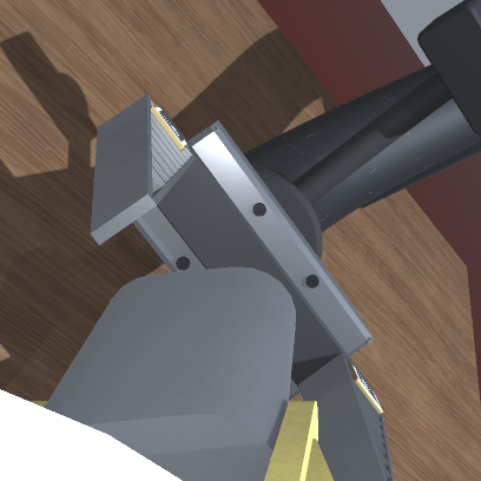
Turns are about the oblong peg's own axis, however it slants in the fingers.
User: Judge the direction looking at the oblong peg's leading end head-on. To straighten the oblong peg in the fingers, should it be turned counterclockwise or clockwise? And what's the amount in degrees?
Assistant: counterclockwise, 3.8°
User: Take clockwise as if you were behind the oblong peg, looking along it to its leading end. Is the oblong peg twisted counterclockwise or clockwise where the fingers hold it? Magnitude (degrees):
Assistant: counterclockwise, 3.8°
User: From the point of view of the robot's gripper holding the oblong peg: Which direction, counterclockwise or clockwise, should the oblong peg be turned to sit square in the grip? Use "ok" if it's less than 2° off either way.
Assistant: clockwise
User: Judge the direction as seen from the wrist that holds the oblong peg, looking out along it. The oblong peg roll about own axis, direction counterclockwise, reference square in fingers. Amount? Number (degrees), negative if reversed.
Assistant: +3.8
